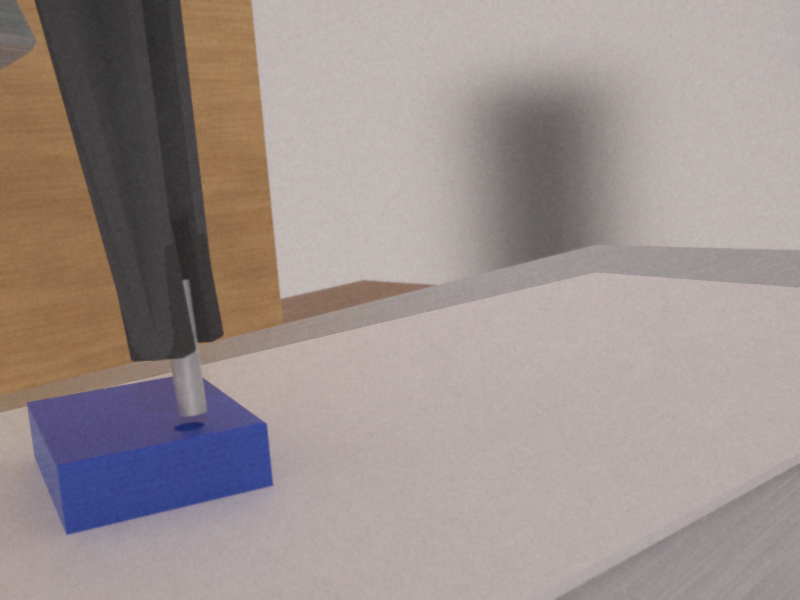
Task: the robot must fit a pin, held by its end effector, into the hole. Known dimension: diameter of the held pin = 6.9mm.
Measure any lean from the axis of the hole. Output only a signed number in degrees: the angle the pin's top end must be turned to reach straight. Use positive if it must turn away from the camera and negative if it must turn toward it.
-5

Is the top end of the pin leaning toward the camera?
No

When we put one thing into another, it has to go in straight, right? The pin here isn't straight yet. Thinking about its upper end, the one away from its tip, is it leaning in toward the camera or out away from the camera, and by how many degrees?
Out away from the camera, 5 degrees.

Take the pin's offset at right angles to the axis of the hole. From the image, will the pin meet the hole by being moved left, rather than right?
Yes

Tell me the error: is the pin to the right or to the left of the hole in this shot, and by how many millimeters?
To the right, 1 millimeter

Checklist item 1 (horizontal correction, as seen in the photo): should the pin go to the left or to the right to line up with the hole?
Left

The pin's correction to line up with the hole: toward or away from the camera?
Toward
